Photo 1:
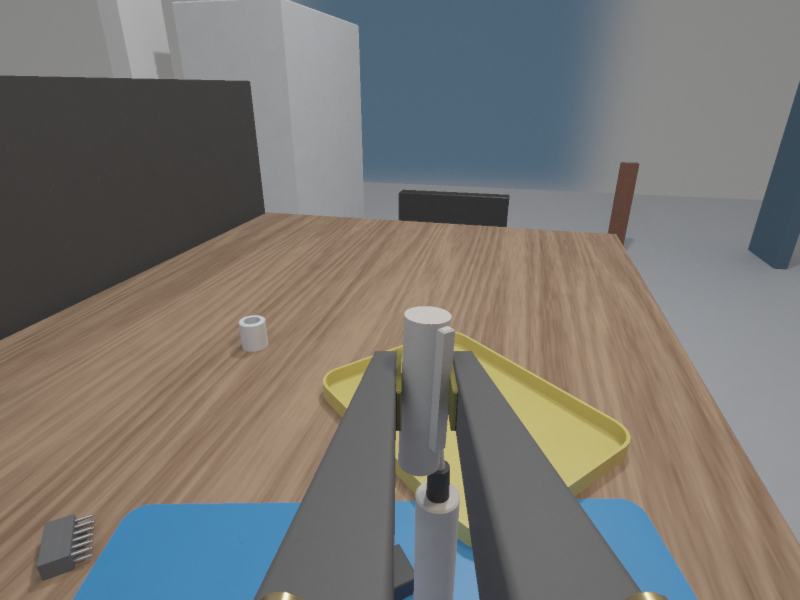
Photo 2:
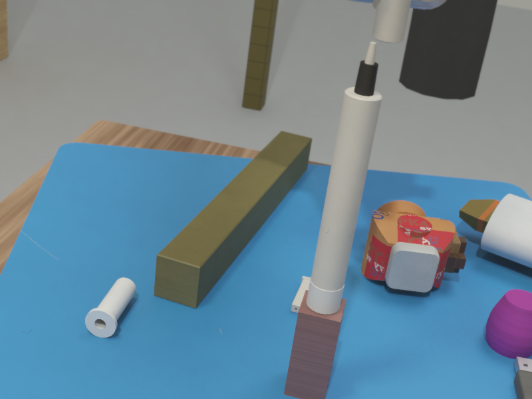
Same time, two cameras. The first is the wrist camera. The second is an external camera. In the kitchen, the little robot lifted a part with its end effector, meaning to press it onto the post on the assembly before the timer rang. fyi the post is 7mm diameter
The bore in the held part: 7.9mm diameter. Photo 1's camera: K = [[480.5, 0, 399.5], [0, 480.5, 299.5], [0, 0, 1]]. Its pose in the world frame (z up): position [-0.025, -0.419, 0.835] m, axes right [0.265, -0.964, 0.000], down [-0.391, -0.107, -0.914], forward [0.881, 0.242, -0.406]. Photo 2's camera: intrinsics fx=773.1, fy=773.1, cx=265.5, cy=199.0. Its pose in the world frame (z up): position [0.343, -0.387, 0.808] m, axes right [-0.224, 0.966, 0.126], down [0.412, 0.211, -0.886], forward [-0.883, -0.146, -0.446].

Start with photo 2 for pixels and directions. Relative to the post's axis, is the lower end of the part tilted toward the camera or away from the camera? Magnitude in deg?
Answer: 4° away

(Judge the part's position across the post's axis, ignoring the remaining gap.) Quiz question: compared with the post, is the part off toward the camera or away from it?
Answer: Away from it

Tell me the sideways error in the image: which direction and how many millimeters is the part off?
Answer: Right, 5 mm

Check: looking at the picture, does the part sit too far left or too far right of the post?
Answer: Too far right
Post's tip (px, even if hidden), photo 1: (439, 446)
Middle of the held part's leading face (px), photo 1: (418, 462)
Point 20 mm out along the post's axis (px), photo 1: (442, 386)
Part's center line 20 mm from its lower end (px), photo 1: (422, 398)
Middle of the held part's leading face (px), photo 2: (387, 37)
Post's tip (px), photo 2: (373, 42)
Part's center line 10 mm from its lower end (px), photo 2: (392, 9)
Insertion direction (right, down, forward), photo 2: [-0.13, 0.89, 0.45]
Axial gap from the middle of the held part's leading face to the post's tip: 1 mm
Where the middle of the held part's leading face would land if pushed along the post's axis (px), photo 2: (387, 39)
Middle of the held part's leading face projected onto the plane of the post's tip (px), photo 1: (418, 464)
